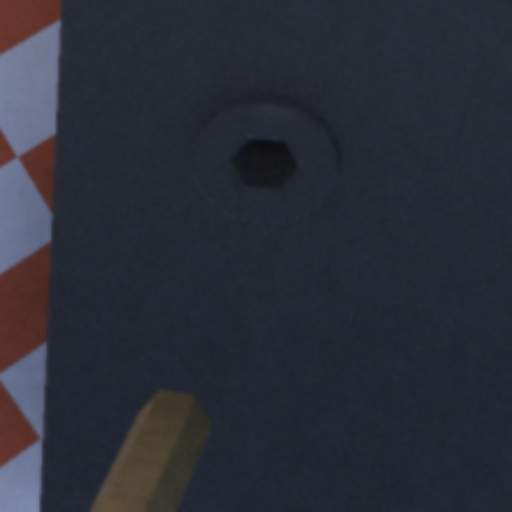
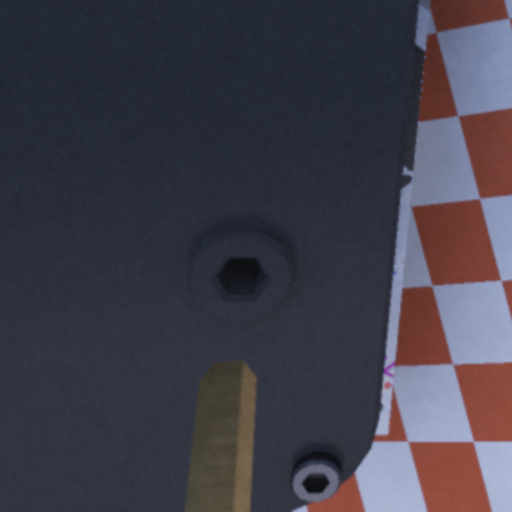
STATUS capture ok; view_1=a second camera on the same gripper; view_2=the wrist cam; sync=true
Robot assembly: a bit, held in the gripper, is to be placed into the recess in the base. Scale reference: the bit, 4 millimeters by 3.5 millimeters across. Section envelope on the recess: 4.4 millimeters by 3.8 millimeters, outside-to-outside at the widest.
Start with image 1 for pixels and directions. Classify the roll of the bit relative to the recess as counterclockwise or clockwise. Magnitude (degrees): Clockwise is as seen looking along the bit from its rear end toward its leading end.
0 degrees
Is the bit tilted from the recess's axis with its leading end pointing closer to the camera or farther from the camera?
Farther
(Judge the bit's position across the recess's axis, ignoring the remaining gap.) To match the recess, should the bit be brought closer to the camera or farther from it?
Closer
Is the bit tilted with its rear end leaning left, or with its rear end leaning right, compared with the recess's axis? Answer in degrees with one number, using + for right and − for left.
-7
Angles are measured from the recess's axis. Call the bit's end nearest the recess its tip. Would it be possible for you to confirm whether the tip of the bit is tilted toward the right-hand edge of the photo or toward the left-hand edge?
It is tilted toward the right-hand edge.
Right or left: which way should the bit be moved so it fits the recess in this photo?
right
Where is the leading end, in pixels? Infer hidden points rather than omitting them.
(176, 417)
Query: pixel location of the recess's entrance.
(263, 168)
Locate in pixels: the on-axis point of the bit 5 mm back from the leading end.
(146, 483)
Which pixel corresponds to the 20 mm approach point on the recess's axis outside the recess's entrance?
(202, 417)
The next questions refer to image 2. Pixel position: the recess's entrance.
(240, 279)
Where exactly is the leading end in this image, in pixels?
(228, 377)
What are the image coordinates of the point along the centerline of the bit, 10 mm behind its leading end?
(219, 487)
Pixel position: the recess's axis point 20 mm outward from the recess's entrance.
(197, 427)
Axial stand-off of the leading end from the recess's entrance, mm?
17.7 mm
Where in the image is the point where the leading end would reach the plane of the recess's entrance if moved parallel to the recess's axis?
(261, 254)
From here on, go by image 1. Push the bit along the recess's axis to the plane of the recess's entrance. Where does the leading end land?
(234, 199)
